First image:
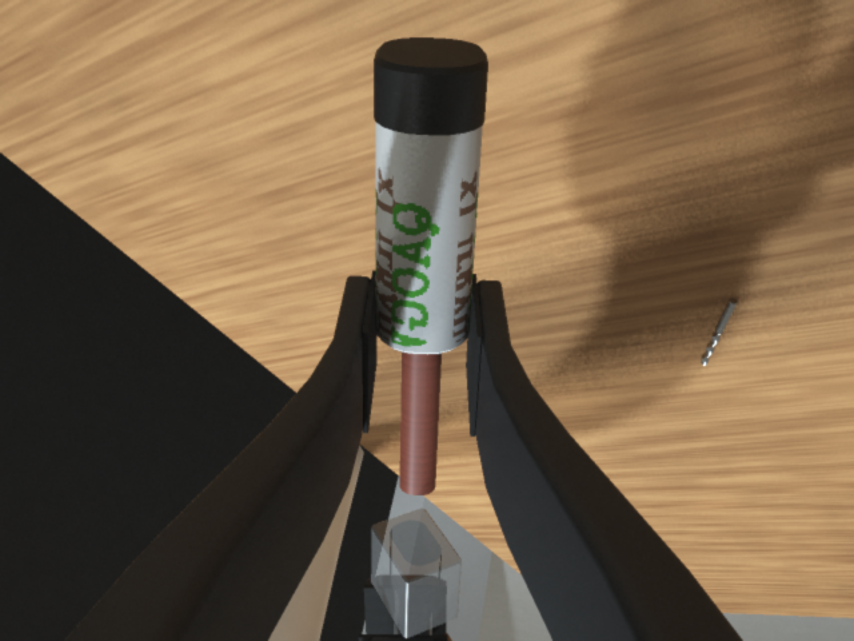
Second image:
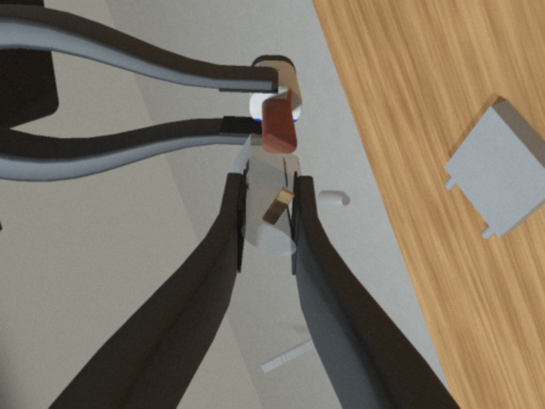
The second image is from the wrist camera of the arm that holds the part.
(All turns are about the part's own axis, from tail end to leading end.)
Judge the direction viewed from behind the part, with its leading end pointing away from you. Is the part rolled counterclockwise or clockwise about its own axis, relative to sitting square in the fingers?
Clockwise
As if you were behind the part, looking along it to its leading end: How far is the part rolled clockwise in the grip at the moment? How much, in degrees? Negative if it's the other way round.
28
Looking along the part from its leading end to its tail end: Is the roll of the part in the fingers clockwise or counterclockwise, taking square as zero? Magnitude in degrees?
Counterclockwise, 28 degrees
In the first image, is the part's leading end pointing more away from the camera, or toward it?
Toward
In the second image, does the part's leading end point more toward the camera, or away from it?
Away
